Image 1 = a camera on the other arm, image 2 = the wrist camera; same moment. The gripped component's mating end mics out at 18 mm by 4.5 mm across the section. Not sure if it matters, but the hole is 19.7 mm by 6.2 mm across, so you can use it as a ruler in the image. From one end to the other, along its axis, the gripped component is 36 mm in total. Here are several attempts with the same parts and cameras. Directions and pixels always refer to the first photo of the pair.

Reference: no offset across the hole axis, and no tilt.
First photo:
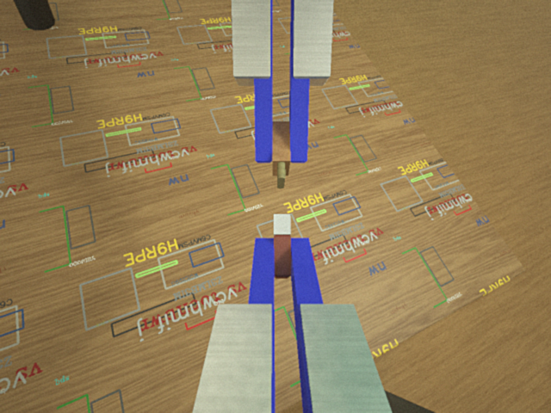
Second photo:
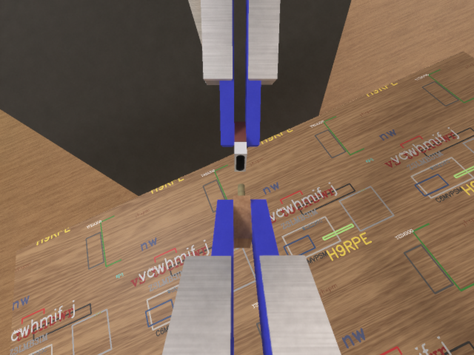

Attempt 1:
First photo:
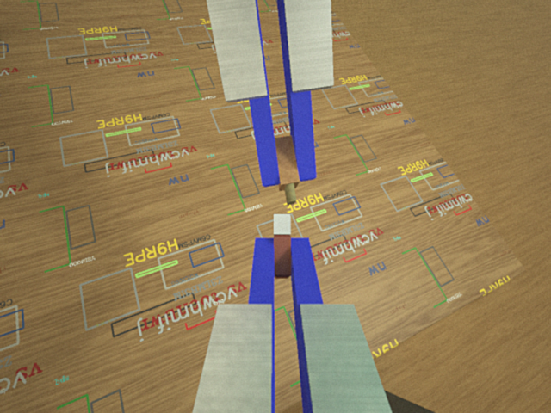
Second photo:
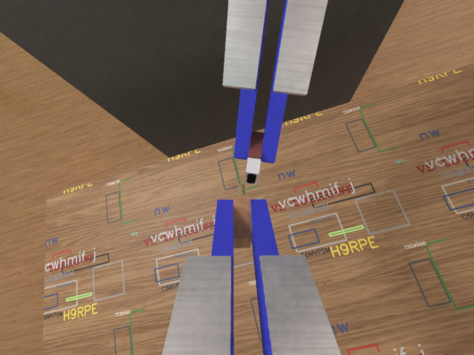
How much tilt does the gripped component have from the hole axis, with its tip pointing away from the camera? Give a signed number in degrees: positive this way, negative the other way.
11.8
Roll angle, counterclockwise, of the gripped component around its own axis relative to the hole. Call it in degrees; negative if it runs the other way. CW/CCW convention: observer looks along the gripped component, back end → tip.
0.0
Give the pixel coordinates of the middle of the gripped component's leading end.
[291, 203]
